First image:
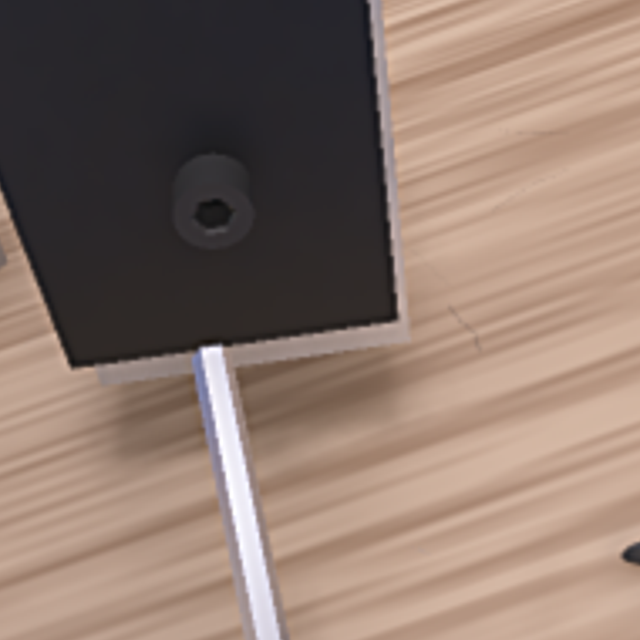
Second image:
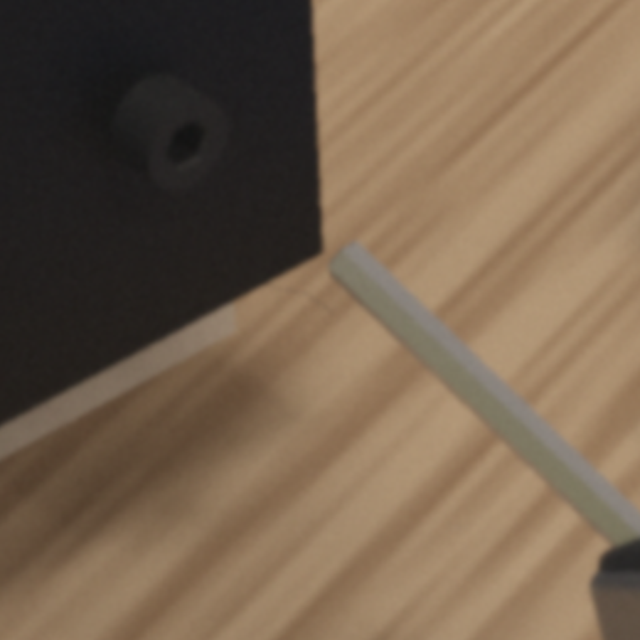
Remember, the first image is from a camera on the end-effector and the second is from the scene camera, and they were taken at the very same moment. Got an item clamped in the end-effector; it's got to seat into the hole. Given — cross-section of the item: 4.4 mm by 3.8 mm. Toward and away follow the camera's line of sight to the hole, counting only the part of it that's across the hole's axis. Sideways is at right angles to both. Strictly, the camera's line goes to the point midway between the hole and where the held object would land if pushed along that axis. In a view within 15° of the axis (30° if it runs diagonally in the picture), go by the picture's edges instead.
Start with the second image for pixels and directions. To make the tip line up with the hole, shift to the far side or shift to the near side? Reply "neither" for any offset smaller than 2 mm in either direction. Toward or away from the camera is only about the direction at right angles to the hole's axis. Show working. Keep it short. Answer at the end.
The second image: tip at (341, 256), hole at (188, 145)
The first image: tip at (210, 353), hole at (213, 216)
Let g be the gap along the axis, d the offset away from the second image's camera, and s the offset downward in the second image
s ≈ 0.6 mm
In the second image it looks 18.2 mm out along the axis: 0.75 g + 0.66 d = 18.2
In the first image it looks -0.6 mm across the axis (right is positive): 0.77 d - 0.64 s = -0.6
Solving: g = 24.5 mm, d = -0.3 mm
Answer: neither
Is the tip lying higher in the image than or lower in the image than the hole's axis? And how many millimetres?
Lower, 0.6 mm
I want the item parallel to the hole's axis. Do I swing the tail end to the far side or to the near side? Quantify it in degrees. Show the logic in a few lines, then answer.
If it were straight, the item would be seen about 52° from end-on
It's seen about 72° from end-on
Its tail end leans 72 - 52 = 20° to the far side, so its tip points to the near side
Answer: Near side, 20°
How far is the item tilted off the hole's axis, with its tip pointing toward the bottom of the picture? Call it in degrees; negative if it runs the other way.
-9
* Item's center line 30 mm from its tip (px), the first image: (263, 618)
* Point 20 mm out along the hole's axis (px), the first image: (215, 323)
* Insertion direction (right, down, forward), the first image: [0.02, -0.72, 0.69]
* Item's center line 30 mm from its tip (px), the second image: (561, 467)
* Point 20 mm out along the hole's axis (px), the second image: (316, 231)
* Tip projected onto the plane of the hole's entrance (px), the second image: (183, 149)
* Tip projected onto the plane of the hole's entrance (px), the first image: (208, 219)
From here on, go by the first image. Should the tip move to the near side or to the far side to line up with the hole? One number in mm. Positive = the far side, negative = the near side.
-0.3
